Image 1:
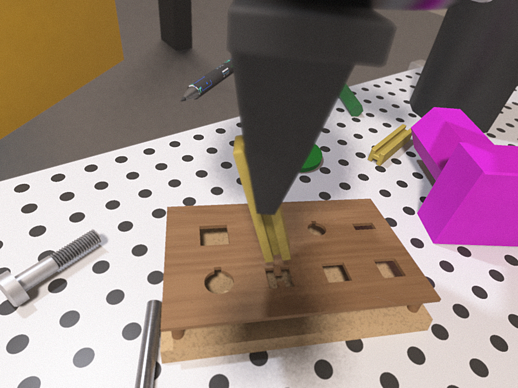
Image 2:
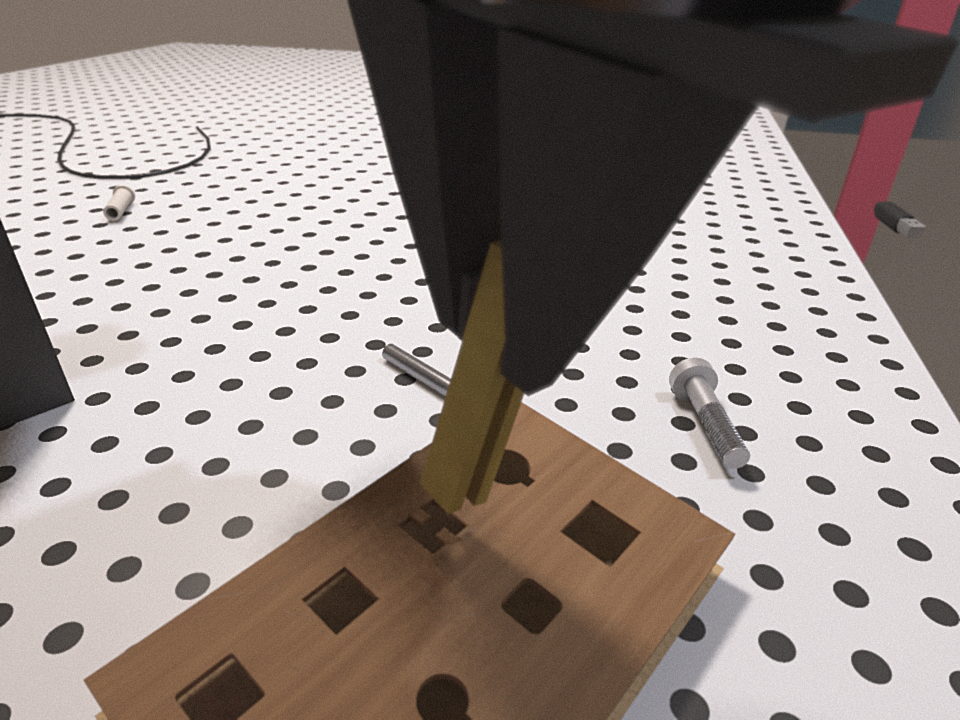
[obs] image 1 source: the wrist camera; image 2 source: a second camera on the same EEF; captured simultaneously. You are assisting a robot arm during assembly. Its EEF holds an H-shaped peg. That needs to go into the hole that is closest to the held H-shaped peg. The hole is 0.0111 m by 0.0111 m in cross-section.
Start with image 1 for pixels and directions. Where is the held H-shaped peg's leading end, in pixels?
(277,252)
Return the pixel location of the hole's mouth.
(279,276)
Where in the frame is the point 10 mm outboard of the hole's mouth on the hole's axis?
(282,261)
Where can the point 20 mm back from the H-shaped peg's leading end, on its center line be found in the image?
(269,218)
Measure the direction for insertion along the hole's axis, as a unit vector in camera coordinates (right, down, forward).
[-0.09, 0.80, 0.59]
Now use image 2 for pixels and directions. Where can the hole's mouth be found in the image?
(433,525)
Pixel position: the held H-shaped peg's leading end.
(452,495)
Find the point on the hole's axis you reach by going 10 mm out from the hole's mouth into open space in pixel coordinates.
(435,495)
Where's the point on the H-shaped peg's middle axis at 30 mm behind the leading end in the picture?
(491,374)
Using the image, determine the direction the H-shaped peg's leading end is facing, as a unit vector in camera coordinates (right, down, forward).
[-0.28, 0.88, 0.38]
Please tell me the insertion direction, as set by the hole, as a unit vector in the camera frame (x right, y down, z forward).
[-0.09, 0.80, 0.59]
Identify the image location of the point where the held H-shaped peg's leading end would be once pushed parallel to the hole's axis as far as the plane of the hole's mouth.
(448,530)
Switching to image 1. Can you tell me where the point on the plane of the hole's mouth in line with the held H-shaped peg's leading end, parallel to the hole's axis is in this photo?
(274,270)
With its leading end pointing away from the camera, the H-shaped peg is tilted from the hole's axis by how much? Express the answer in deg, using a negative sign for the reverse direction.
+6
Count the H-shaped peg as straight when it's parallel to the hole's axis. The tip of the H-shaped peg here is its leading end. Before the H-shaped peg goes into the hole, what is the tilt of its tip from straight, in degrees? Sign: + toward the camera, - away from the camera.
-6°
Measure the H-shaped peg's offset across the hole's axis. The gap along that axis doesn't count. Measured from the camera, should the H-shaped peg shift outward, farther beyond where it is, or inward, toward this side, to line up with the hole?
Inward
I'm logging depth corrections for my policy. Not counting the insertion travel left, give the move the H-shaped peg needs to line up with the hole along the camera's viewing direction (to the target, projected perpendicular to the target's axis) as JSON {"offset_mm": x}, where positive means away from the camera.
{"offset_mm": -2.8}
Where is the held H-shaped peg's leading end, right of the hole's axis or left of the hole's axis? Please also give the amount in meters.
left, 0.0026 m
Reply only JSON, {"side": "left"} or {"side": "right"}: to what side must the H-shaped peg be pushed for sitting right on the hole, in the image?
{"side": "right"}
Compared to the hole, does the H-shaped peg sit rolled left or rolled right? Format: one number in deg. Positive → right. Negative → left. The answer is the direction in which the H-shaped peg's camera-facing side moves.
-11
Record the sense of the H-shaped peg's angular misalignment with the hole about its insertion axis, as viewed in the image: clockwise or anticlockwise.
clockwise
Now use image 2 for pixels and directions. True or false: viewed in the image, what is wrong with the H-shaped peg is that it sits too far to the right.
True
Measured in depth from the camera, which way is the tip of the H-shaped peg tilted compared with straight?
Toward the camera
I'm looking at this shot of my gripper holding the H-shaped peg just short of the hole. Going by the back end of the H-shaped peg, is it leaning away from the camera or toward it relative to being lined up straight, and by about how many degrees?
Away from the camera, 13°
